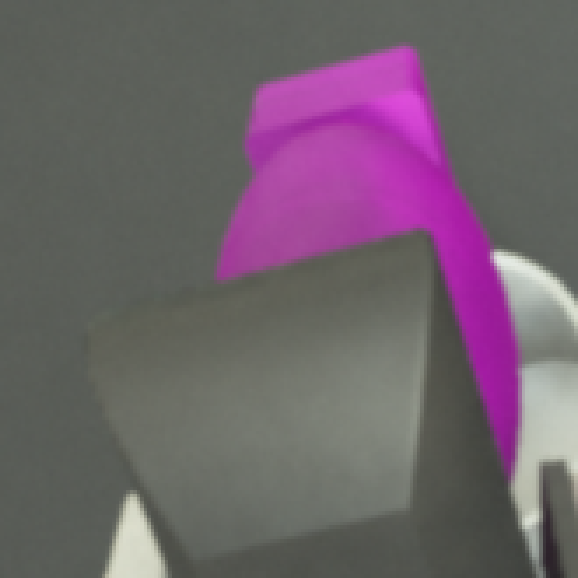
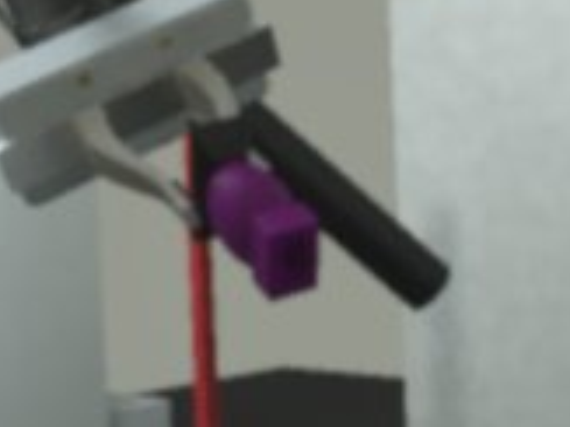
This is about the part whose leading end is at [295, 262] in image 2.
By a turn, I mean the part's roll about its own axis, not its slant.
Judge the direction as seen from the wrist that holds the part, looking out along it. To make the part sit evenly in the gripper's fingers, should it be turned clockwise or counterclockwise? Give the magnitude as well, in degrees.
clockwise, 14 degrees
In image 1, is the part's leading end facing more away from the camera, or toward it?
away
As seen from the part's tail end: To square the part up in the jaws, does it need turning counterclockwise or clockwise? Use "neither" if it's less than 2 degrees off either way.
clockwise
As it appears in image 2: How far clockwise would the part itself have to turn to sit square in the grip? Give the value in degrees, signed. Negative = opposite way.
-14
